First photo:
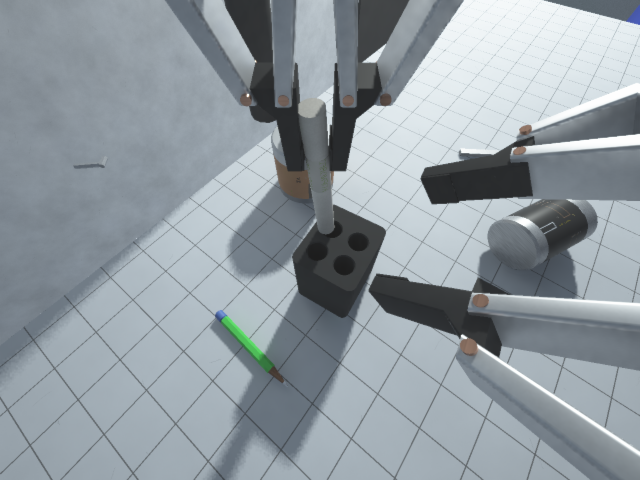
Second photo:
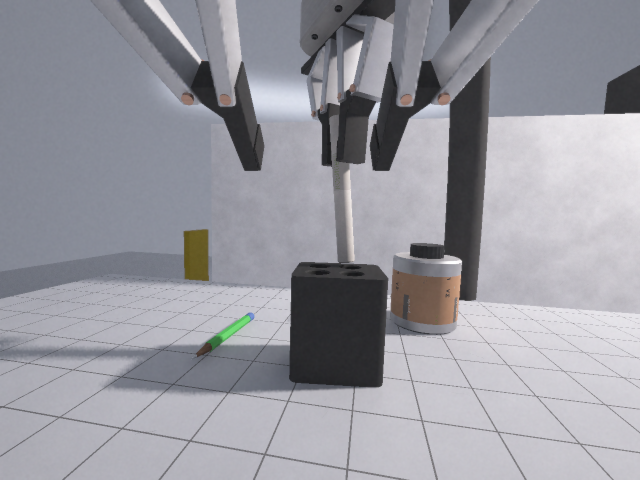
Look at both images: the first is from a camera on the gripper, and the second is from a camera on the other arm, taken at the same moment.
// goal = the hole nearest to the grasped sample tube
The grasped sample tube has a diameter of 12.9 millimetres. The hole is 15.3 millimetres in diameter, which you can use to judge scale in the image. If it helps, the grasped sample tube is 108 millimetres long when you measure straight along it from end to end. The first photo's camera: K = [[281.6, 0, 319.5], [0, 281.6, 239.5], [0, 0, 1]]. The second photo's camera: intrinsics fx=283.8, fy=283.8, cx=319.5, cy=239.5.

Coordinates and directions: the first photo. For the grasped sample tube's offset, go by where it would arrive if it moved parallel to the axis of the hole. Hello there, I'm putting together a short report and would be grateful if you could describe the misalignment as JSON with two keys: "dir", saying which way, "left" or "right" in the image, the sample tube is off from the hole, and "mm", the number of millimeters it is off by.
{"dir": "left", "mm": 4.9}
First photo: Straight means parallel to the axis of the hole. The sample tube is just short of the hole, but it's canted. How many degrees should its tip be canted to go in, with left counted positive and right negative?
+4°
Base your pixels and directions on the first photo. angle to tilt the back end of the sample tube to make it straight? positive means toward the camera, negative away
-4°
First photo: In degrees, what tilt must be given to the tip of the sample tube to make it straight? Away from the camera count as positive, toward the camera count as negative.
-4°
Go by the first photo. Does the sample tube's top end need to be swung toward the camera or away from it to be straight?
The top end needs to be swung away from the camera.
